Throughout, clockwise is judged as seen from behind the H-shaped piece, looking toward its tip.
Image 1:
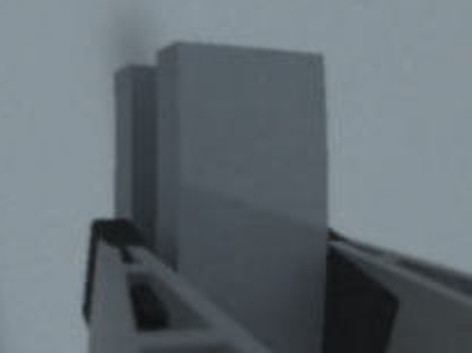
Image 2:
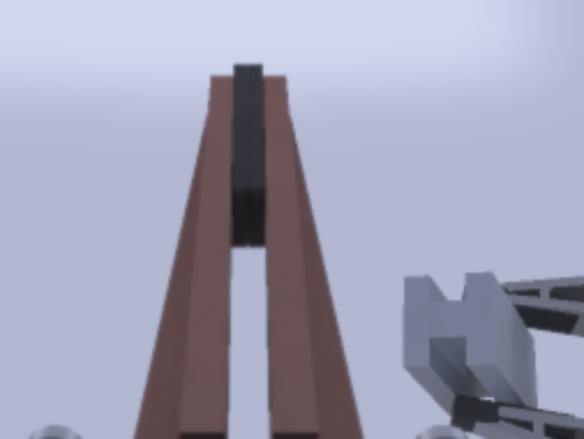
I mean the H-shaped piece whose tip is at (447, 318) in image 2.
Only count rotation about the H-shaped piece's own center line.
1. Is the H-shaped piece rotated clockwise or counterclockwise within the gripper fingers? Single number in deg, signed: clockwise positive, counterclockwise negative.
6.0
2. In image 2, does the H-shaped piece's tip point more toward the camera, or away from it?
toward
